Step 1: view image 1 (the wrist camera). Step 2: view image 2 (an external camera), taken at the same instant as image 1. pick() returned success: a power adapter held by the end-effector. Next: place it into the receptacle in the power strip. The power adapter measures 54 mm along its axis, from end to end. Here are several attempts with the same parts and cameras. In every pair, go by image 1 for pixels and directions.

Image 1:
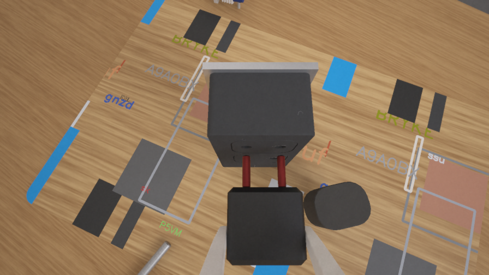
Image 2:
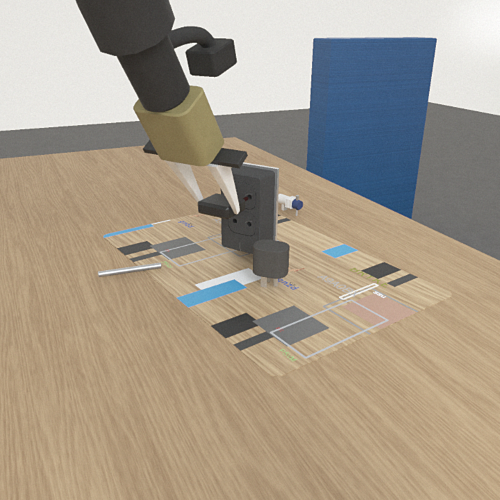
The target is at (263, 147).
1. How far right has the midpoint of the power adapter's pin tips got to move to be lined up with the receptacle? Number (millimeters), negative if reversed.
0

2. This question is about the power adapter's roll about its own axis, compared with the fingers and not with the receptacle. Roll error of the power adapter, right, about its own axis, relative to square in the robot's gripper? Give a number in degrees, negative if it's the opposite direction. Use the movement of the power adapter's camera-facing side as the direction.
0

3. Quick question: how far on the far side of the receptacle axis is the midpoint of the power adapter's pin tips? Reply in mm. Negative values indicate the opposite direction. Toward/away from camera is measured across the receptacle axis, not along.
0

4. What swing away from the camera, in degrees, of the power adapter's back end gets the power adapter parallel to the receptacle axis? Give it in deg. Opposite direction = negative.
0
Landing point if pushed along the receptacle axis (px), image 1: (263, 147)

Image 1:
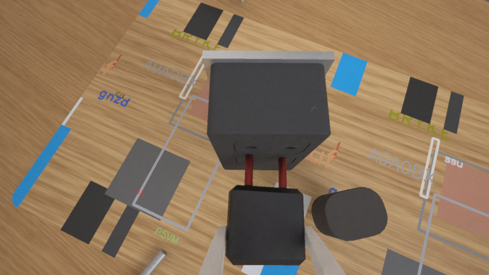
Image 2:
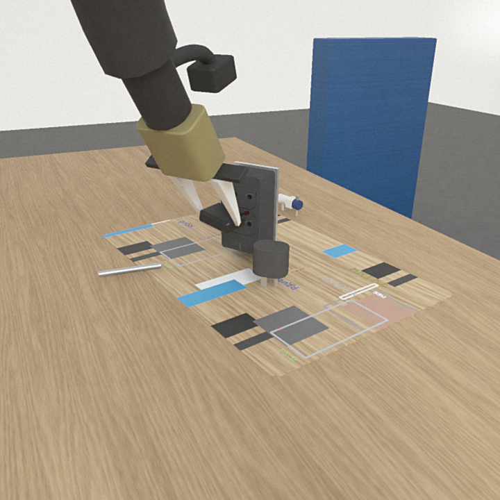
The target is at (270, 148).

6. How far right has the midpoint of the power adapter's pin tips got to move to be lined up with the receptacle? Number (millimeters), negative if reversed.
2

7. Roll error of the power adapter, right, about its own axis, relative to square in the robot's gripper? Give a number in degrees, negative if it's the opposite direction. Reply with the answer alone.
12

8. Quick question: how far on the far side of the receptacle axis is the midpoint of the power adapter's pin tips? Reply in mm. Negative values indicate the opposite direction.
15

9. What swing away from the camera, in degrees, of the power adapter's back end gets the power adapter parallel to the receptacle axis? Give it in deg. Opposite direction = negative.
2
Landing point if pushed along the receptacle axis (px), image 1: (266, 155)

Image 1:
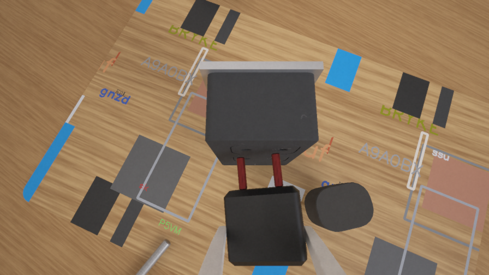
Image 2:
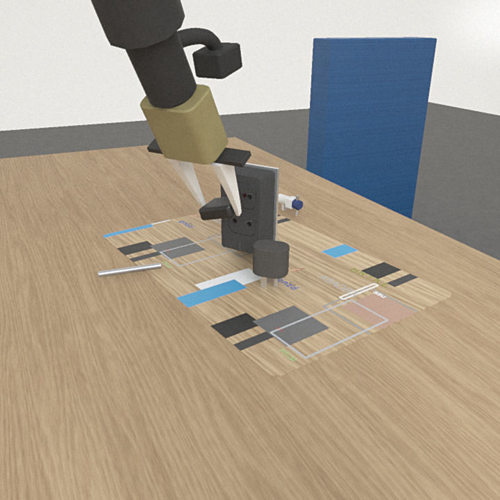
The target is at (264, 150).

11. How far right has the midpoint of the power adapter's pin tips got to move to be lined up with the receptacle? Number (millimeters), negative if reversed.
4

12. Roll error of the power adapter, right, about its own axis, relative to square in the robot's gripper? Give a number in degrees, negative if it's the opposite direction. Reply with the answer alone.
-15

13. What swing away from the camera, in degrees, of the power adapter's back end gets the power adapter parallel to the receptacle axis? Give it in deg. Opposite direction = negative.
-4
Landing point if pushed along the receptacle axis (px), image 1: (257, 150)

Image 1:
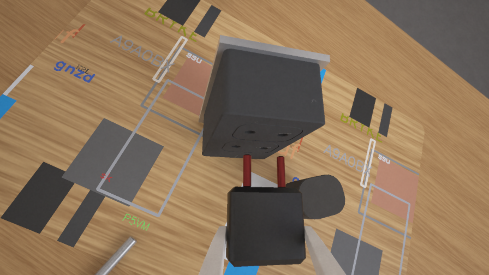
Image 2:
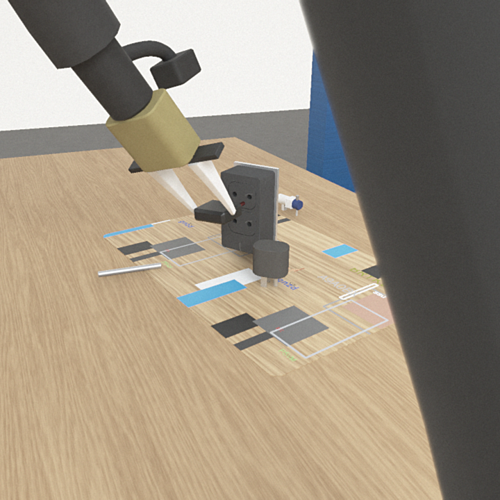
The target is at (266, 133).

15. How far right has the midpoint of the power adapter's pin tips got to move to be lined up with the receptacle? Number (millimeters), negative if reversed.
2

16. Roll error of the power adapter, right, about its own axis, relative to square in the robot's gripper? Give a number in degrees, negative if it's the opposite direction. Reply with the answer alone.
12

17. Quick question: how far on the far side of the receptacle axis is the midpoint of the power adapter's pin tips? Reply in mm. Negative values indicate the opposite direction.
4

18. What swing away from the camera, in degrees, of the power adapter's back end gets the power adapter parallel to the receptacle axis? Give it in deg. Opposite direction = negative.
-1
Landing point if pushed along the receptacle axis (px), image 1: (263, 136)

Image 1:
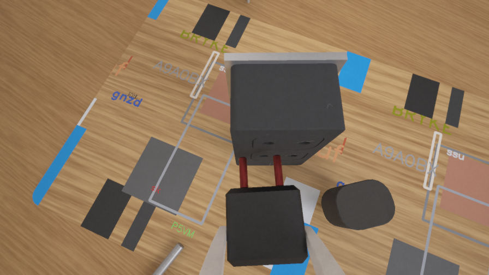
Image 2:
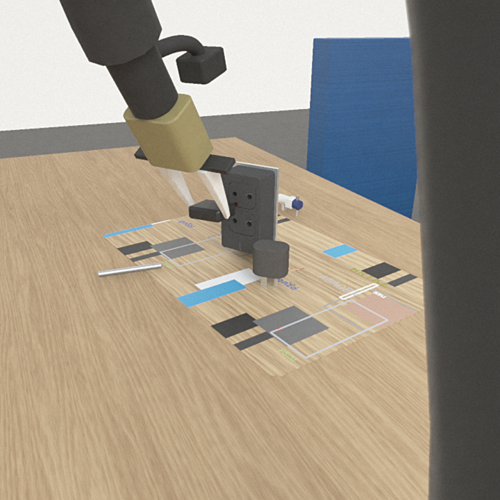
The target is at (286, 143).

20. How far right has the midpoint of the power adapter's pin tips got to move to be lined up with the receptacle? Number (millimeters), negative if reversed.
15

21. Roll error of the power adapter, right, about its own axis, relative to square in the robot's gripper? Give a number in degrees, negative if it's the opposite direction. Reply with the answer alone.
-3

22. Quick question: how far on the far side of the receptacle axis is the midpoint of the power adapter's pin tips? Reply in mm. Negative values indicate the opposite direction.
8

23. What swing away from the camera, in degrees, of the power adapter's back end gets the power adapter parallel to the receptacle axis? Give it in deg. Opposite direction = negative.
2
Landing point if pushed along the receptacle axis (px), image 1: (259, 147)

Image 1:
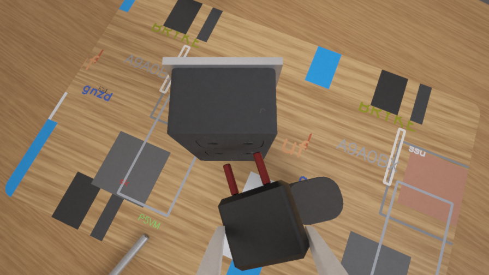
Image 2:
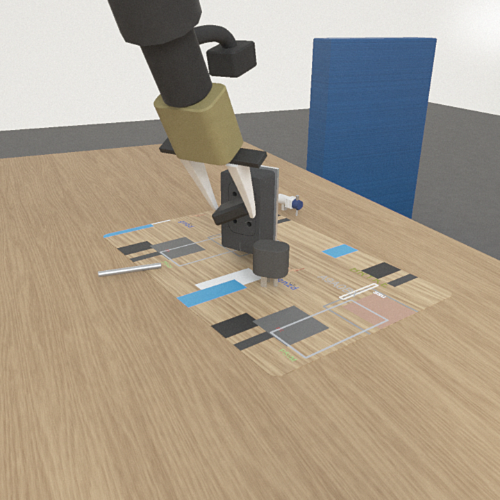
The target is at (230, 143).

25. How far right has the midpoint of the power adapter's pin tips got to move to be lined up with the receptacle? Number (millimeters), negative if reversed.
-6

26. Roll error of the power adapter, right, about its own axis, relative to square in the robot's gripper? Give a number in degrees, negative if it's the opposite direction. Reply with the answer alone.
-25

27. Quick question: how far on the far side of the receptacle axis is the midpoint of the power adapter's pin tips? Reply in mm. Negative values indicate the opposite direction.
0

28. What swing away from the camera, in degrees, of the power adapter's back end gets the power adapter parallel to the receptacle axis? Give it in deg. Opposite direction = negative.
1
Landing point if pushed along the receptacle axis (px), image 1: (241, 144)
